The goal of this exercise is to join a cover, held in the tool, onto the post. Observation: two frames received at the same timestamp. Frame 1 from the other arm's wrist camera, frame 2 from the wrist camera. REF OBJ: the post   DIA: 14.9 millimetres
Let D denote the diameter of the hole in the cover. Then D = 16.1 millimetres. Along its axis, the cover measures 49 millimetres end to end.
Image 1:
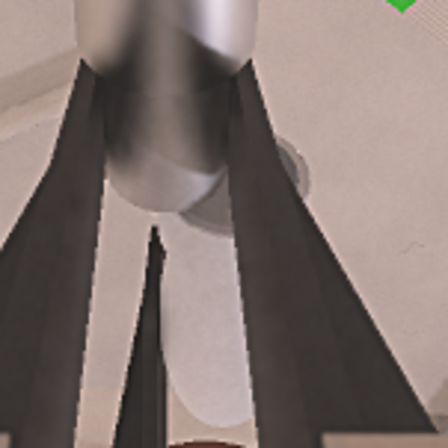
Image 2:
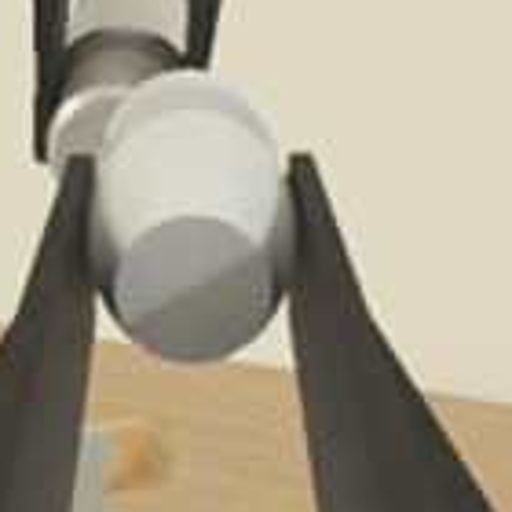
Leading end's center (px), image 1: (234, 176)
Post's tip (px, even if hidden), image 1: (166, 170)
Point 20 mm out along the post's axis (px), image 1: (166, 264)
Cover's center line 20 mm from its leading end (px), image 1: (228, 274)
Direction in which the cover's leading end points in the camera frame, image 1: [0.00, -0.74, -0.67]
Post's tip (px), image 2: (112, 152)
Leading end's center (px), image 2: (189, 154)
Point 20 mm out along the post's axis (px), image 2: (103, 204)
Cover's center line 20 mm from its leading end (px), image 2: (190, 199)
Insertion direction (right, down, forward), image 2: [0.00, -0.25, 0.97]
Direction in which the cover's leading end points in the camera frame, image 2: [-0.01, -0.21, 0.98]
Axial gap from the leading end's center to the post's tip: 0 mm
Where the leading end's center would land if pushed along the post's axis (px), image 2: (189, 153)
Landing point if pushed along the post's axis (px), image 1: (234, 174)

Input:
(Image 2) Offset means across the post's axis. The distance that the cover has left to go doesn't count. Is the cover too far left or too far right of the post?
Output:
right

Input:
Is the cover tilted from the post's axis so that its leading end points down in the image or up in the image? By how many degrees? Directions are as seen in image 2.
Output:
Down, 2°

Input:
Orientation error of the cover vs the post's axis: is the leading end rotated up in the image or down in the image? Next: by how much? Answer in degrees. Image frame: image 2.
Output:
Down, 2°

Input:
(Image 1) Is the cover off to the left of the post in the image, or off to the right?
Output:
It's off to the right.
